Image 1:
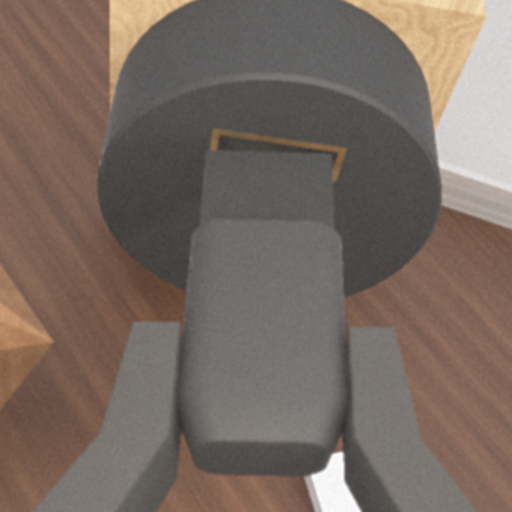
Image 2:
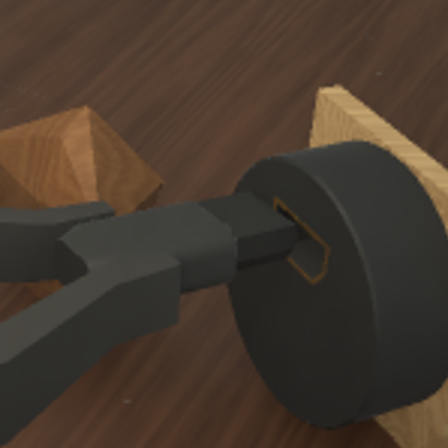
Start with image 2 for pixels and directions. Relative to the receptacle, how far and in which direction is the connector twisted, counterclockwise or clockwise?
It's twisted 8° counterclockwise.
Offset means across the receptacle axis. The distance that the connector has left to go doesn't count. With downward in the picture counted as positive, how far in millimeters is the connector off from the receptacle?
-5 mm
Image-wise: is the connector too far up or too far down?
Too far up
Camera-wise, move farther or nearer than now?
Farther
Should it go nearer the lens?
No
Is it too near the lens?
Yes
